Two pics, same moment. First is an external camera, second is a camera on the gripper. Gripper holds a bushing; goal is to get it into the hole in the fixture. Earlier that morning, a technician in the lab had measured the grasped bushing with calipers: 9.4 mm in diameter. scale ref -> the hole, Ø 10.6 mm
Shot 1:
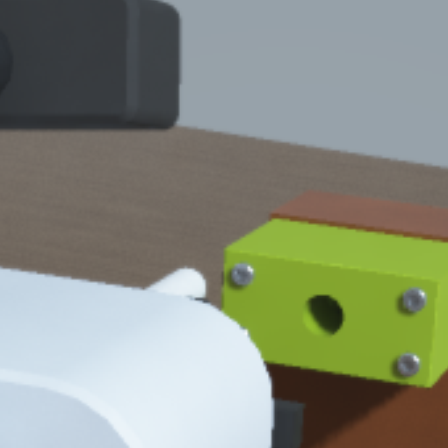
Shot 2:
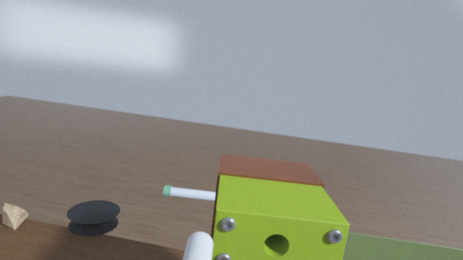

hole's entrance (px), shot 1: (323, 315)
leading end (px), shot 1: (187, 287)
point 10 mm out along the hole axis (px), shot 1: (310, 325)
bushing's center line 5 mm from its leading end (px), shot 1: (179, 291)
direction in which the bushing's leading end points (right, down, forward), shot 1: [0.31, -0.31, 0.90]
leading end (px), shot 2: (200, 243)
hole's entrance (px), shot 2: (276, 245)
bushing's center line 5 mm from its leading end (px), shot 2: (198, 251)
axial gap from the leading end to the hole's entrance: 1.3 cm
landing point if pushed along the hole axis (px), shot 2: (203, 224)
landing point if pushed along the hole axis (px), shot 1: (206, 275)
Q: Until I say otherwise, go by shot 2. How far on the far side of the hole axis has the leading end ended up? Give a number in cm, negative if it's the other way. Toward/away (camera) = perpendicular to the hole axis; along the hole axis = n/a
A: -1.1
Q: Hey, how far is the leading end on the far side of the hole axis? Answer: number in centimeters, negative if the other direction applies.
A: -1.1
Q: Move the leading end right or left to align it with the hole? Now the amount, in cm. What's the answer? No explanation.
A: right, 2.9 cm
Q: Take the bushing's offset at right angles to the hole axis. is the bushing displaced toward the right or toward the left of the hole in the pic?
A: toward the left
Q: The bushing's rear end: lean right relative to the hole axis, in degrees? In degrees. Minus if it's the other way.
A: 0
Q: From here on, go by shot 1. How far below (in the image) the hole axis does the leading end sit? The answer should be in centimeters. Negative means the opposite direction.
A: -0.8
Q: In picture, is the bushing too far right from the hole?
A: No
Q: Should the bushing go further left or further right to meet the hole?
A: right
